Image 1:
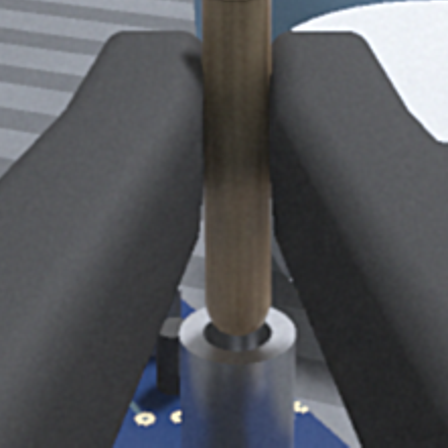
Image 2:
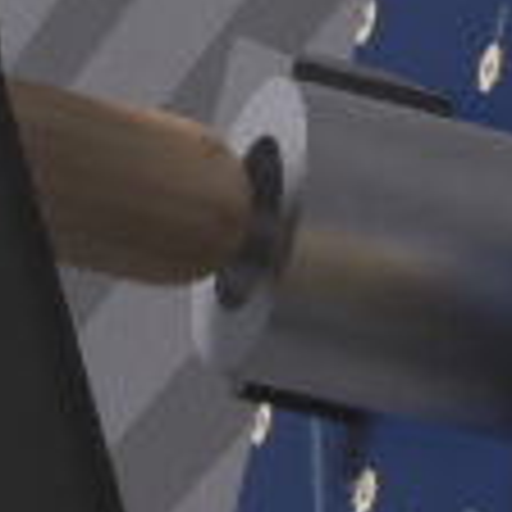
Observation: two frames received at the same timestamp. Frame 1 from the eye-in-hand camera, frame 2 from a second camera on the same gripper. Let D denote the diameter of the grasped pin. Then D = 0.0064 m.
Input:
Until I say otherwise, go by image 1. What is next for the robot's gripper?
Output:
It's lined up and straight, so push it straight in.
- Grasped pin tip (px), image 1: (238, 330)
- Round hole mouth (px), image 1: (237, 332)
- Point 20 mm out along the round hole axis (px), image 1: (237, 139)
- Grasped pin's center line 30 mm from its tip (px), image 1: (236, 36)
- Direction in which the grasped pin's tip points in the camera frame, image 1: [0.01, 0.97, 0.24]
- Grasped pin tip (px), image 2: (244, 221)
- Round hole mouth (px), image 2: (248, 223)
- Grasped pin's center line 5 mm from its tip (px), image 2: (118, 190)
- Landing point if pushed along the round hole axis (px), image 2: (248, 221)
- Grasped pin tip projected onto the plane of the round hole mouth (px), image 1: (238, 331)
